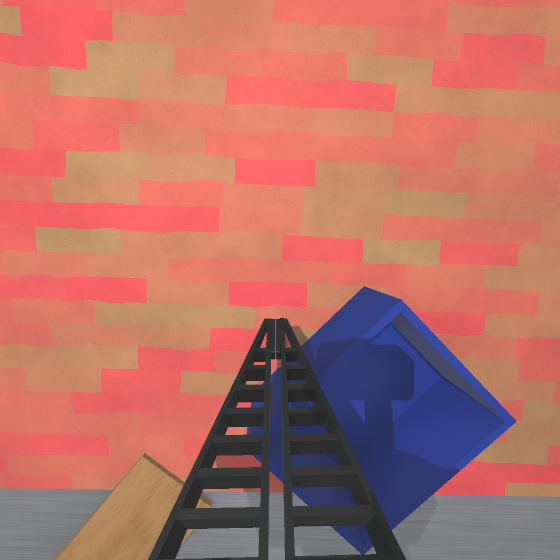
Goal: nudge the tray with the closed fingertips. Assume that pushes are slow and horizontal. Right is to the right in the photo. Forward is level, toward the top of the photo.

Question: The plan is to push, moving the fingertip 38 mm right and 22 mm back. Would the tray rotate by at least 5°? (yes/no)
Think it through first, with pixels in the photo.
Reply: The push goes from (275, 322) to (346, 360).
In the photo, it goes mostly right.
The center of mass is at (360, 399). Projected to the push's height, it's at (366, 409).
The push's line passes above the center of mass.
Pushing right, above the center of mass, turns it clockwise.
Answer: yes

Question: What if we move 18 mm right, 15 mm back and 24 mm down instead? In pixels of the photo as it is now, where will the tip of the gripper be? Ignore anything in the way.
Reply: (303, 334)

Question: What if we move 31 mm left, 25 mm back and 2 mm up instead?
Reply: (217, 369)

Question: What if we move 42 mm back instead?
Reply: (276, 397)

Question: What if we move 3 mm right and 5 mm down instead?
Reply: (281, 320)

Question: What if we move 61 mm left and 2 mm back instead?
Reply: (160, 327)
